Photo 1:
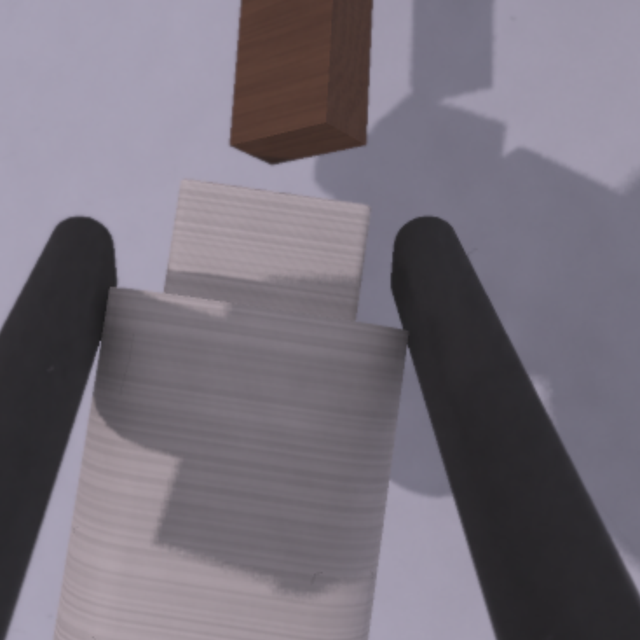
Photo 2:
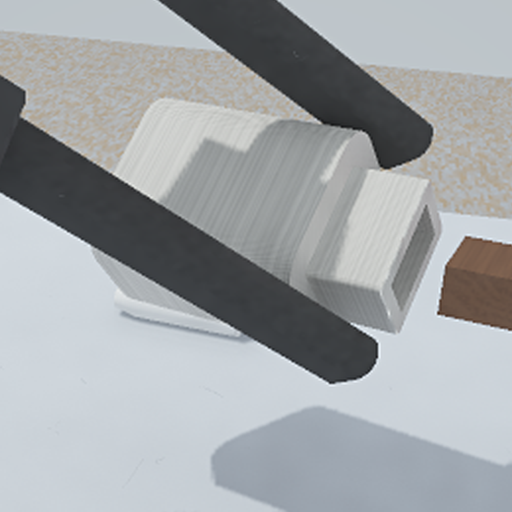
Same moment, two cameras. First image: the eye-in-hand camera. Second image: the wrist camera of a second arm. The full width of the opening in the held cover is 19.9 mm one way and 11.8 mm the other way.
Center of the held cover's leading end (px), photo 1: (275, 202)
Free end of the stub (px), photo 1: (296, 145)
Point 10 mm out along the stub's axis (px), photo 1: (292, 209)
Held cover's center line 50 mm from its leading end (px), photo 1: (226, 535)
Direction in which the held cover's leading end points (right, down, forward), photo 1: [0.15, -0.99, 0.08]
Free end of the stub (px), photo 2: (451, 274)
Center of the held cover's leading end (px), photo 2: (413, 258)
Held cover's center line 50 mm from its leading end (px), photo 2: (207, 213)
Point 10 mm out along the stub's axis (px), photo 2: (403, 264)
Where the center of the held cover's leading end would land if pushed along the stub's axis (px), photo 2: (455, 267)
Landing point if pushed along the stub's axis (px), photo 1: (279, 148)

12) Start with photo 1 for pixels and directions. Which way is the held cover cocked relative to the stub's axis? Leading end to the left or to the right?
Right

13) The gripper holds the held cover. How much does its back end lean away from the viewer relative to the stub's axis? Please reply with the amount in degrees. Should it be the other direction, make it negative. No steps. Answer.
7

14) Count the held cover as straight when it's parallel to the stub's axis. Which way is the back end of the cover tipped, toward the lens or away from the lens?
Away from the lens

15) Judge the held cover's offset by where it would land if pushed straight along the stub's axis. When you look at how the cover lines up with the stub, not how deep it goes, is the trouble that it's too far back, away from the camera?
Yes

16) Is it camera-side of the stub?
No.

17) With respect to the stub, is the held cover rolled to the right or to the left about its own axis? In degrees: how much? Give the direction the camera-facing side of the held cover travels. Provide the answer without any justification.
Right, 40 degrees

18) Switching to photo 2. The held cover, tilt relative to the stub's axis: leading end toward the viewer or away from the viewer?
Toward

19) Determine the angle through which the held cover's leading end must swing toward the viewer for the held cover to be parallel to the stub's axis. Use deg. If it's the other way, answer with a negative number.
-8
